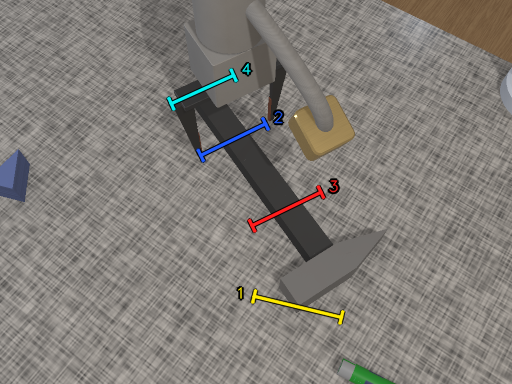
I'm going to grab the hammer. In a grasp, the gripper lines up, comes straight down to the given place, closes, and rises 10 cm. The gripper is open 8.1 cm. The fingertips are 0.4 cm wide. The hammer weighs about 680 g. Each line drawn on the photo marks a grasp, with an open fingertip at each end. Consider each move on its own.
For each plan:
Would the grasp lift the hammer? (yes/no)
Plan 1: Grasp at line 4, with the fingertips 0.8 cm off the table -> no
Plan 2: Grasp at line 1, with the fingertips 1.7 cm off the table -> no
